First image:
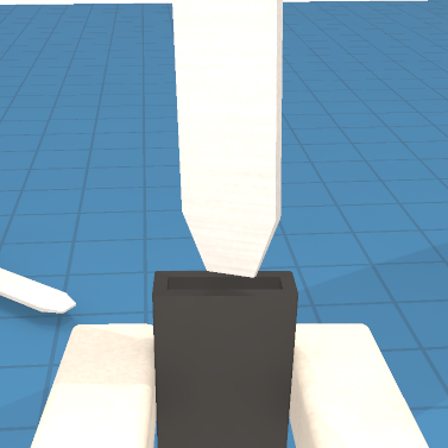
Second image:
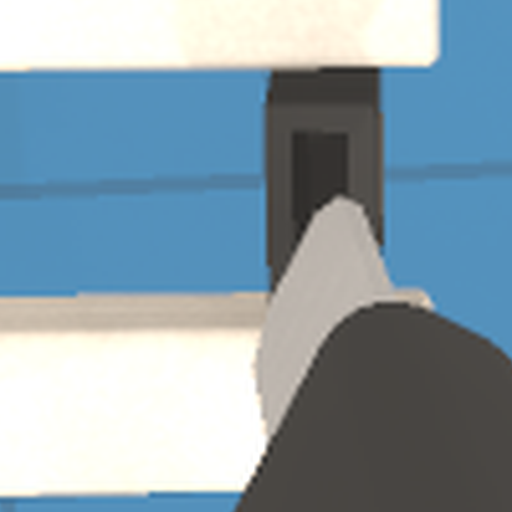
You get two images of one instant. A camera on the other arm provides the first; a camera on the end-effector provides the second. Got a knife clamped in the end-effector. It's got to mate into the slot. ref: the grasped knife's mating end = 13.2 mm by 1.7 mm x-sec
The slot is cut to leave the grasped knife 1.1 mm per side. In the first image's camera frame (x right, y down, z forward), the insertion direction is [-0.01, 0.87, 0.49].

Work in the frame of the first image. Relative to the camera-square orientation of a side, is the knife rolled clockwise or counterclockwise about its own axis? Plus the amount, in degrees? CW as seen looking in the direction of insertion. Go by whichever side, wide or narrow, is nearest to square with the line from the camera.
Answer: Clockwise, 26°

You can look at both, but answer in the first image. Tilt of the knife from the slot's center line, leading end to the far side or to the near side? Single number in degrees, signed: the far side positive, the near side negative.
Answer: -6

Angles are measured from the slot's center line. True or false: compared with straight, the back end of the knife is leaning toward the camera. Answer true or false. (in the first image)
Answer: false

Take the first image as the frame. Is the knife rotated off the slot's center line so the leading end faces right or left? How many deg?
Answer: Right, 2°

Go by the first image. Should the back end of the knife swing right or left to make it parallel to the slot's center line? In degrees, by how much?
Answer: Right, 2°

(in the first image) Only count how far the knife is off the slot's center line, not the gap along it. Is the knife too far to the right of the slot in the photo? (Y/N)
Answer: Y

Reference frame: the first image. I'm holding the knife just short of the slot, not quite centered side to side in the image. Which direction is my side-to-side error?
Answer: Rightward.

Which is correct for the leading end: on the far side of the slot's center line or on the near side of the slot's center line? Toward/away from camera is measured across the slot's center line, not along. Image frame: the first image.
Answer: Near side

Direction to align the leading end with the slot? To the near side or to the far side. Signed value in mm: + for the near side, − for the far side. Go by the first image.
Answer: -2

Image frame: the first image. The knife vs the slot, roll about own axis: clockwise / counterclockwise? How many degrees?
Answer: Clockwise, 28°

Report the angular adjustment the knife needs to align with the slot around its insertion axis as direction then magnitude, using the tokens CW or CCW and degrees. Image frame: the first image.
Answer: CCW 28
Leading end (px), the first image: (231, 273)
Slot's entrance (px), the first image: (224, 283)
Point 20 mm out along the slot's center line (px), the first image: (227, 136)
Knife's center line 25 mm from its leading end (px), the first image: (227, 74)
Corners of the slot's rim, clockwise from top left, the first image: (168, 276), (279, 276), (283, 289), (167, 289)
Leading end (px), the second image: (299, 259)
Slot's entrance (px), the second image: (321, 240)
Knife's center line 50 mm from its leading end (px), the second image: (356, 470)
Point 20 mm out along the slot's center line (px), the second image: (313, 321)
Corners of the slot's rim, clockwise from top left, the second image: (290, 131), (348, 131), (351, 344), (296, 344)
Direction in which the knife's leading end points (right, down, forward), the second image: [-0.14, -0.40, 0.90]
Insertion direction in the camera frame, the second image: [-0.04, -0.44, 0.90]
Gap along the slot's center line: 2 mm
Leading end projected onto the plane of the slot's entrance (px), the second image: (300, 250)
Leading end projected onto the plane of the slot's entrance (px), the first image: (230, 288)
